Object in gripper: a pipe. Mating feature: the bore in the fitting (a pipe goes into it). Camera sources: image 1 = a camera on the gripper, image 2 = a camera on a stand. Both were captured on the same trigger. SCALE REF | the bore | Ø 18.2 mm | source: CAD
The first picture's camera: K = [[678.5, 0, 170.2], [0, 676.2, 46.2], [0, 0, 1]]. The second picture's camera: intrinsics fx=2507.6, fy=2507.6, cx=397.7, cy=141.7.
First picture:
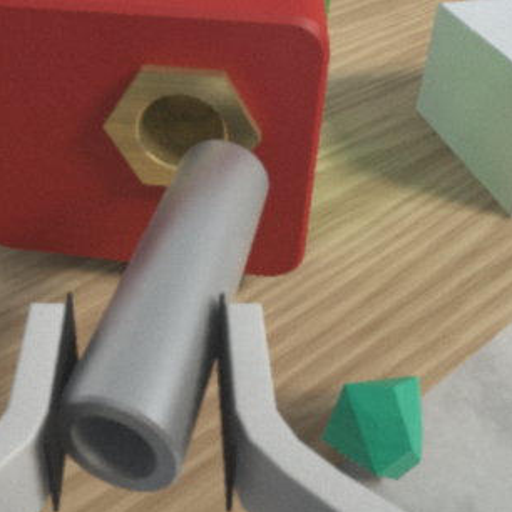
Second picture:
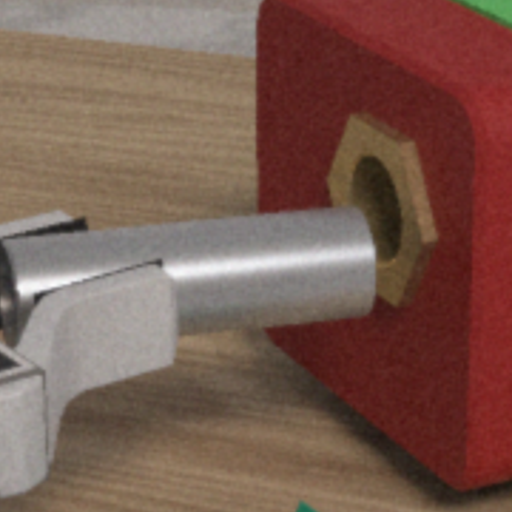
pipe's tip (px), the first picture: [223, 178]
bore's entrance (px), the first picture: [180, 133]
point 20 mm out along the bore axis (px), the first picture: [166, 197]
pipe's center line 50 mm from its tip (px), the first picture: [133, 399]
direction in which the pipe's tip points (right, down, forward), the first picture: [0.31, -0.44, 0.84]
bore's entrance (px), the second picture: [373, 210]
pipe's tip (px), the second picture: [357, 260]
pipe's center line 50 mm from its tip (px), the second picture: [51, 292]
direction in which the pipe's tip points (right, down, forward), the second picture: [0.94, -0.08, 0.32]
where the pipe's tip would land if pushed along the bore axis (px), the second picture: [401, 252]
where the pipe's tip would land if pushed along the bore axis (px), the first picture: [226, 153]
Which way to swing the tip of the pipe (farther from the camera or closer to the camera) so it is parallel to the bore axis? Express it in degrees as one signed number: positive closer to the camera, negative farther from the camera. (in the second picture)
-9
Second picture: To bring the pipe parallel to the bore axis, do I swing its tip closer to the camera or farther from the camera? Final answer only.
farther
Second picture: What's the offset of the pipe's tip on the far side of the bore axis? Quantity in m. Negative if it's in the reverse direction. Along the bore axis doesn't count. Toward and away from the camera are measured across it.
-0.0071
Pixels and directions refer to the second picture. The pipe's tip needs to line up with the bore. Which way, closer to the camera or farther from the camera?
farther
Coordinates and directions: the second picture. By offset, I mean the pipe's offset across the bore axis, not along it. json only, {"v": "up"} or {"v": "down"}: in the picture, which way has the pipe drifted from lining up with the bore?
{"v": "down"}
